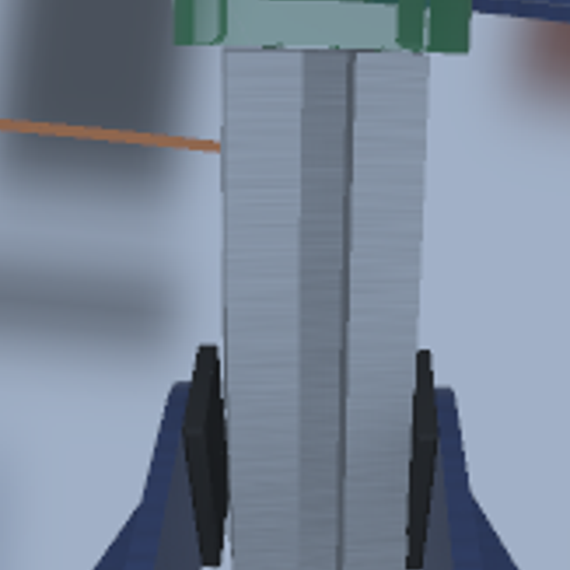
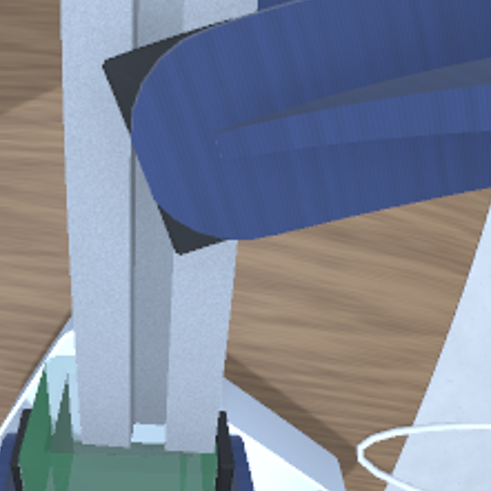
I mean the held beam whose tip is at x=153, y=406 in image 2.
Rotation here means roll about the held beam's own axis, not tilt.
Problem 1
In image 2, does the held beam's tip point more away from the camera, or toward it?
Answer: Away

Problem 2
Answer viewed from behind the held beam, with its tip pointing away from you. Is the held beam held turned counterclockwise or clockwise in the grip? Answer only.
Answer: Clockwise

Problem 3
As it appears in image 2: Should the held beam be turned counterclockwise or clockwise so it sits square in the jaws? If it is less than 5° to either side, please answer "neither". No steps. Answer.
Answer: Counterclockwise

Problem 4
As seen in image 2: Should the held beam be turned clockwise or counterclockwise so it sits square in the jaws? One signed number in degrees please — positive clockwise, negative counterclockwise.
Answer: -9
